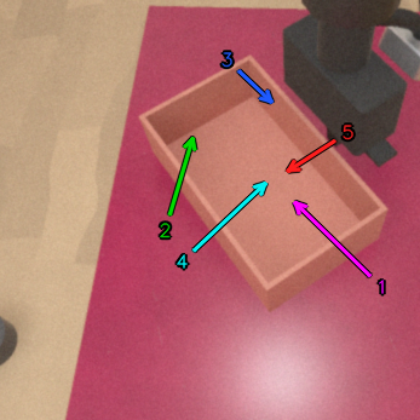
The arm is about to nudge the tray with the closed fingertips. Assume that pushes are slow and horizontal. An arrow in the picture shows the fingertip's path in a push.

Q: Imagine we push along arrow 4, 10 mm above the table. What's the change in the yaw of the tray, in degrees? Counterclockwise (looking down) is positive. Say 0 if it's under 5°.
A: 0
